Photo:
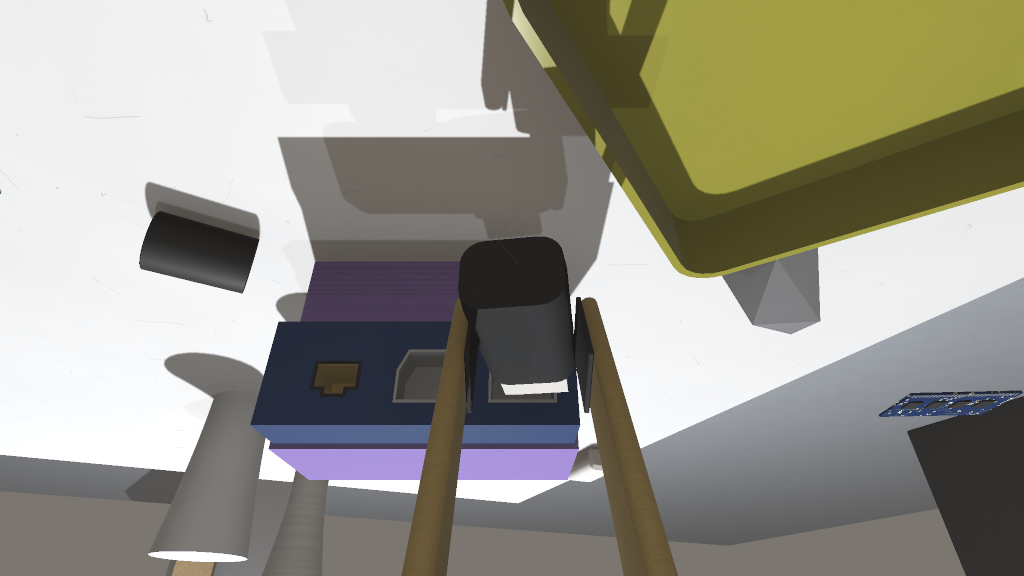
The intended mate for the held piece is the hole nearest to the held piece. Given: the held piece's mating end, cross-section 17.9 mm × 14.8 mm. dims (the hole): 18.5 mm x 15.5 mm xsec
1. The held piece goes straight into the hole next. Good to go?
Not yet. Swing the held piece's back end 8.1° right, pivoting on its tip. Shift the held piece 4 mm left. Then guide it straight in.
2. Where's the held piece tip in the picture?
(536,369)
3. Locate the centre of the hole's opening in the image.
(522,375)
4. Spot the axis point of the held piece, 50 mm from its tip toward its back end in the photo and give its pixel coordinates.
(511,274)
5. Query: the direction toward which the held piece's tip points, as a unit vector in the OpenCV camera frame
[0.14, 0.54, 0.83]
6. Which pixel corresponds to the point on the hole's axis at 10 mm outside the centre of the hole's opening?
(522,360)
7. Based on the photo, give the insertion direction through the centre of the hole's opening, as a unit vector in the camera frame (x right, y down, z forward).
[0.00, 0.54, 0.84]
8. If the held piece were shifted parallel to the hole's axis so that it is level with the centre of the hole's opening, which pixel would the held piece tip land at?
(535,376)
